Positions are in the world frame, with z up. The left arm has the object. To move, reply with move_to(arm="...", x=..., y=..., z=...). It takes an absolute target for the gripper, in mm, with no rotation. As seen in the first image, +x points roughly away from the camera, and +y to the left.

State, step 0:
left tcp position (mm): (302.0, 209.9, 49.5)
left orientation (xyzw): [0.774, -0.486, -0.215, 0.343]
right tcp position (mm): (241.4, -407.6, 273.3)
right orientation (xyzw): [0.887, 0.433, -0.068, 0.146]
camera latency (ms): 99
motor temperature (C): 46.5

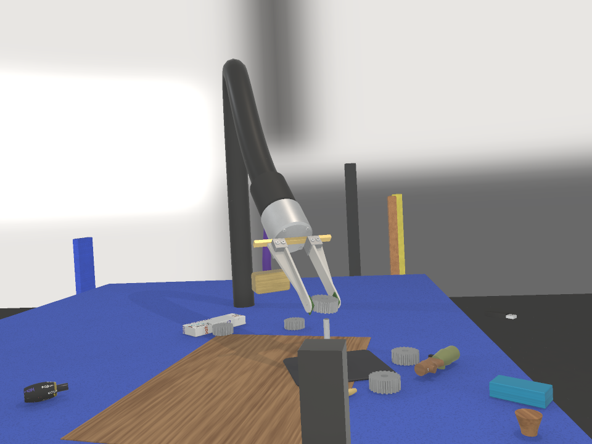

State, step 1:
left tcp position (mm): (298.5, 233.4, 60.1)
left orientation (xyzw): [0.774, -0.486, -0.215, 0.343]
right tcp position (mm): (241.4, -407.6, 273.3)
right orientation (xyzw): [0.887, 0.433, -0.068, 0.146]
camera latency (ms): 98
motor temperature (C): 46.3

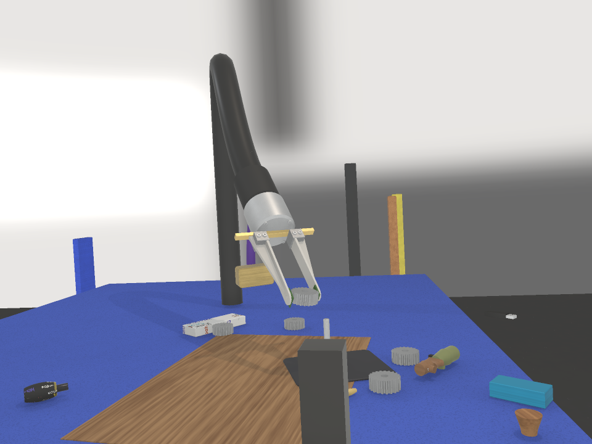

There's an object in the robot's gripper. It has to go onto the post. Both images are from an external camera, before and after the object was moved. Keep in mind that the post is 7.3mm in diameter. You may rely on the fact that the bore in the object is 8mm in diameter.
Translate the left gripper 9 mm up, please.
move_to(arm="left", x=298.5, y=233.4, z=69.1)
